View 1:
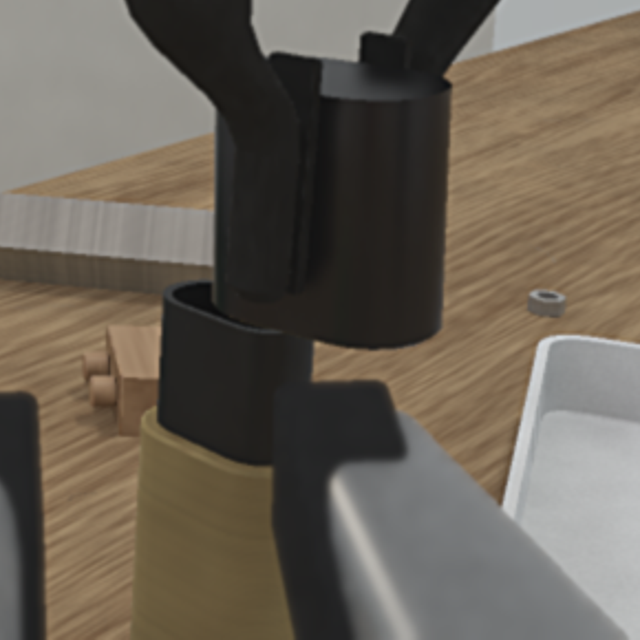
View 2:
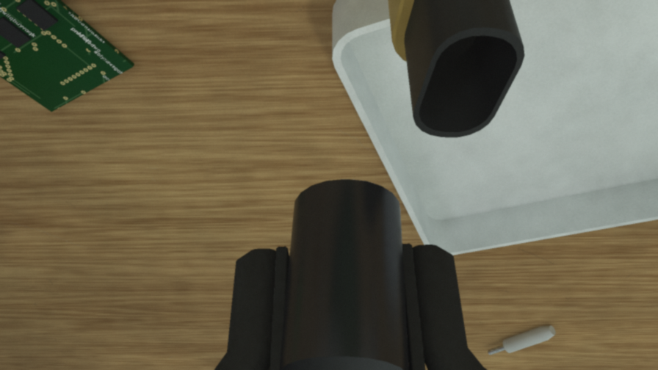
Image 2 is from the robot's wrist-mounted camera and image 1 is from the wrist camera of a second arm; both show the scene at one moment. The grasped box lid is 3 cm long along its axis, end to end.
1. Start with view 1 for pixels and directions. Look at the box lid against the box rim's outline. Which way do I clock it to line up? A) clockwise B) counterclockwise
A
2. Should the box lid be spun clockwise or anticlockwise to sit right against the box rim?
clockwise
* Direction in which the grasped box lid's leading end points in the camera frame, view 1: [0.01, 0.98, 0.20]
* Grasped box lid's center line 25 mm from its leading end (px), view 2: [344, 359]
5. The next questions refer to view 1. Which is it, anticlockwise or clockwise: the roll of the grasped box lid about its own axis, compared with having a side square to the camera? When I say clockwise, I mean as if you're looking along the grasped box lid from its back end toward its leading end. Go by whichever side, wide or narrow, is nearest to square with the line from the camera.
Clockwise
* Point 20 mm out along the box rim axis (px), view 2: [486, 191]
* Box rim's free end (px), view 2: [465, 88]
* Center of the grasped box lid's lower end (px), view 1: [324, 312]
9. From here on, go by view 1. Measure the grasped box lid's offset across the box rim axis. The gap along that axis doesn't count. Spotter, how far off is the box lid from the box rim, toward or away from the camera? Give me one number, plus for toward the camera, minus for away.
+28.8 mm
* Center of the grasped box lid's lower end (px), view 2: [347, 226]
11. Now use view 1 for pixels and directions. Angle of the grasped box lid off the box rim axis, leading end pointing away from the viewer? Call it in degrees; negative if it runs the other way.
1
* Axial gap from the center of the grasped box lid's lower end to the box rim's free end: 10.1 mm
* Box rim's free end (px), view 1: [237, 305]
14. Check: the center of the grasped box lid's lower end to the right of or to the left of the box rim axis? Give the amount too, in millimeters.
Right, 11.3 mm
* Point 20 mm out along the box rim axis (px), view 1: [246, 169]
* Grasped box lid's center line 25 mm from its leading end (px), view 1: [330, 115]
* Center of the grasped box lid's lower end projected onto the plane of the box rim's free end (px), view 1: [319, 390]
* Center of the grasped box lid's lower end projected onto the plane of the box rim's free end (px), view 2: [346, 181]
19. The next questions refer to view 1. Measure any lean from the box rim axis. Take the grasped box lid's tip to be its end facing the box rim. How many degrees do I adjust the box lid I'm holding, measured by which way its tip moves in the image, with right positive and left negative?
-2°
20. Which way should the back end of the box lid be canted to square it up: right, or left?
It should be canted right.
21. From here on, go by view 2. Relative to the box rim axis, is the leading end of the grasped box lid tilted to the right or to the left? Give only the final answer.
Right
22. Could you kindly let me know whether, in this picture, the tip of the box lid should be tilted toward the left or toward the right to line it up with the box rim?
The tip should be tilted toward the left.
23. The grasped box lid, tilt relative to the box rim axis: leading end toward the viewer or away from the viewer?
Away
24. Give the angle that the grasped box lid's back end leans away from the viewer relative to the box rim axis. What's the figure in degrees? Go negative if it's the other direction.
-2
